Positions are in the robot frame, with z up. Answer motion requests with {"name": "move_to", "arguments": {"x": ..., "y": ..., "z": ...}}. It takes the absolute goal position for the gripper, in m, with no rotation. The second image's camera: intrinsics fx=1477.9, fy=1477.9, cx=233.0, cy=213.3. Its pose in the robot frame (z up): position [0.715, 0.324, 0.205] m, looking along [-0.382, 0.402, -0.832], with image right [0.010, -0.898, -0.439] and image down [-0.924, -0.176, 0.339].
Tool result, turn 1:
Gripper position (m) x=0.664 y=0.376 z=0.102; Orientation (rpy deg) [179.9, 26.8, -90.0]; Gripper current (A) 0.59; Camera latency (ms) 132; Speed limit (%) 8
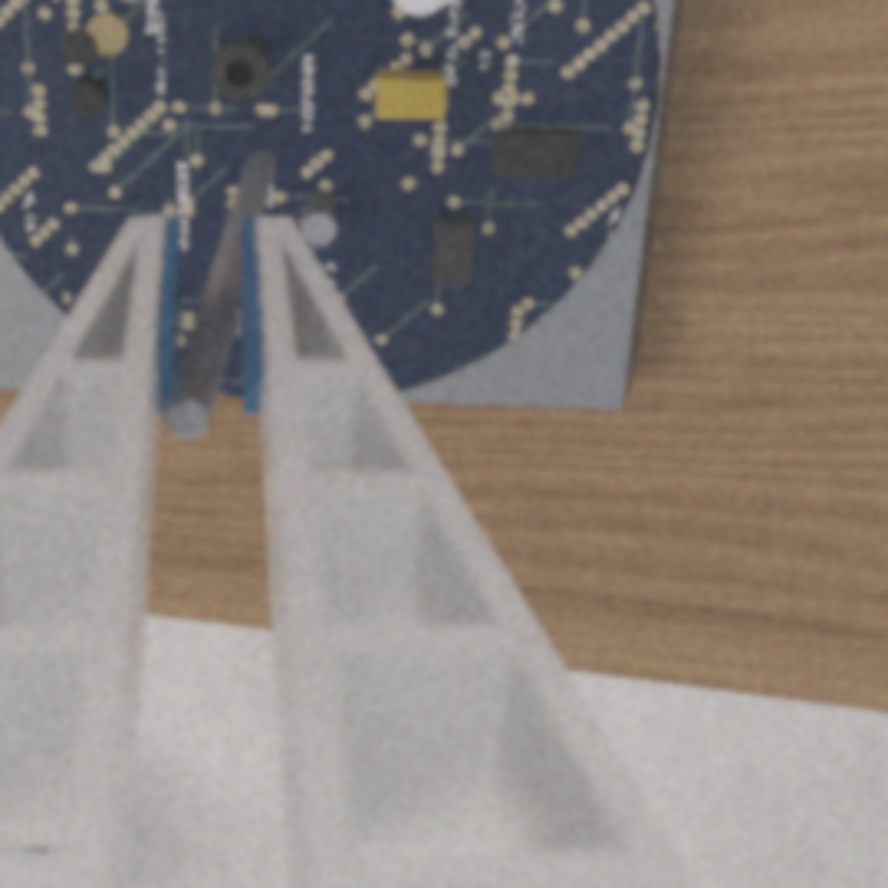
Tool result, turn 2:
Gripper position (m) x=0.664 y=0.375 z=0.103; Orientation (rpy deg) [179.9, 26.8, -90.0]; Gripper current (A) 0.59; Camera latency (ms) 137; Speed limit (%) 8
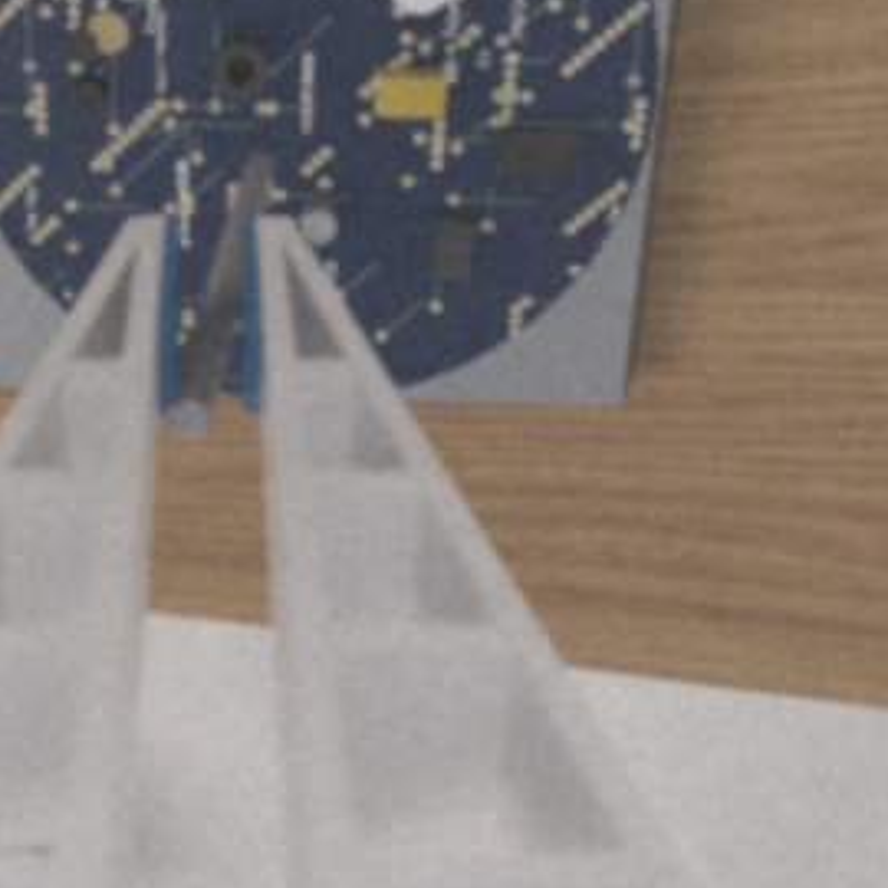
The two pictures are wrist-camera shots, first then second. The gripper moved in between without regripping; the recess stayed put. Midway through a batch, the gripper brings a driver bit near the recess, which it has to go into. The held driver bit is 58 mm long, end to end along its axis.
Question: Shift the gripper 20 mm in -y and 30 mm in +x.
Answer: {"name": "move_to", "arguments": {"x": 0.694, "y": 0.355, "z": 0.103}}
